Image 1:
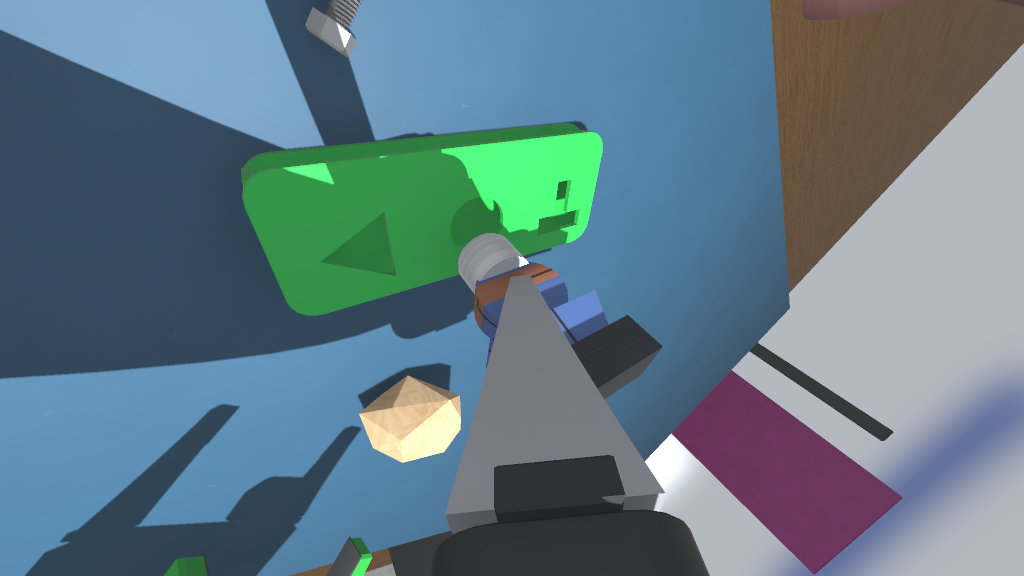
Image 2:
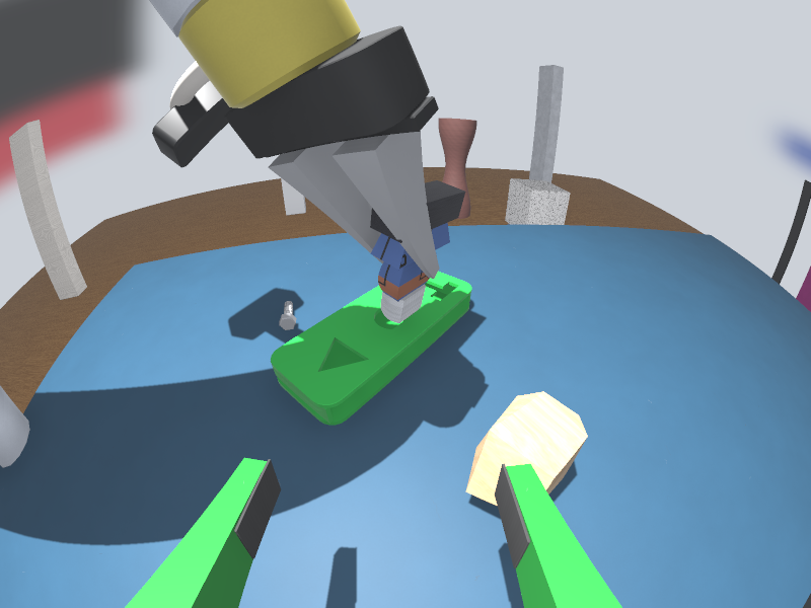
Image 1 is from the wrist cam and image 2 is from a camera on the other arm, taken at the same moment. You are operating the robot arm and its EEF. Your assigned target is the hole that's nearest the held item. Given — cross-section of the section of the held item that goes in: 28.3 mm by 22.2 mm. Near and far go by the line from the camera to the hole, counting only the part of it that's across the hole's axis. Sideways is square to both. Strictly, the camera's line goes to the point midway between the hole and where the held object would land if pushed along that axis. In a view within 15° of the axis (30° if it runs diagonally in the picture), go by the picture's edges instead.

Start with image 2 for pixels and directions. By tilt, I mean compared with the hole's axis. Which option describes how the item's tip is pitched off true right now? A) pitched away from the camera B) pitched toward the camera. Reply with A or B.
A
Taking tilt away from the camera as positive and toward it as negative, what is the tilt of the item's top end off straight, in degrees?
-4°
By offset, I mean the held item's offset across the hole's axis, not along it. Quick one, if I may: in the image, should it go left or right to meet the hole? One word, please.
left
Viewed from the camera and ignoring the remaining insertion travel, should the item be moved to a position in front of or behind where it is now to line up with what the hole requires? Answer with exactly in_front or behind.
behind
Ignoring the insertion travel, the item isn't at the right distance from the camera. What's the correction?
Move it farther from the camera.
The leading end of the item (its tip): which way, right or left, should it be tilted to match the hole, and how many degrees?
Right, 9°
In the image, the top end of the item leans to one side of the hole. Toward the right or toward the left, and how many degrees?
Toward the right, 9°
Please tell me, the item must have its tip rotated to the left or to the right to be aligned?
To the right.
